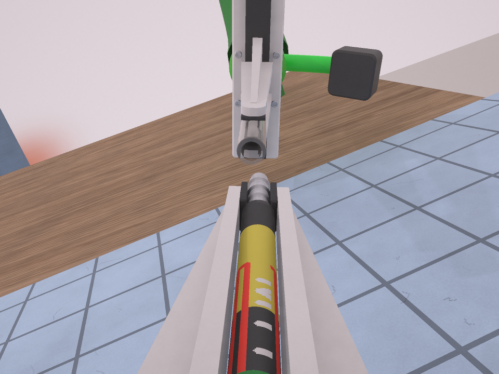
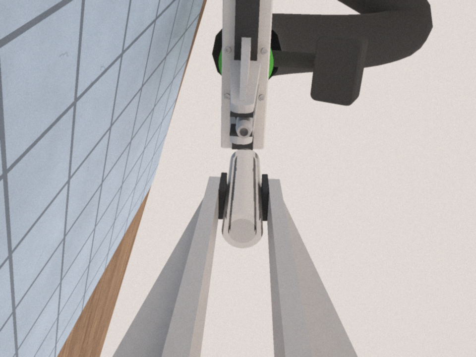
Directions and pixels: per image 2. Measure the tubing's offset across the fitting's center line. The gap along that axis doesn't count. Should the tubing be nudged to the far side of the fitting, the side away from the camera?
No
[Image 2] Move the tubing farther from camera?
No
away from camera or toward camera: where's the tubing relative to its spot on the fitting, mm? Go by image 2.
away from camera, 3.5 mm
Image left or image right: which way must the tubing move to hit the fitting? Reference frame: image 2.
Image left
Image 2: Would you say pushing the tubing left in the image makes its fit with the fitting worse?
No
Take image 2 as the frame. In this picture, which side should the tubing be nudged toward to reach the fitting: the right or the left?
It should be nudged toward the left.
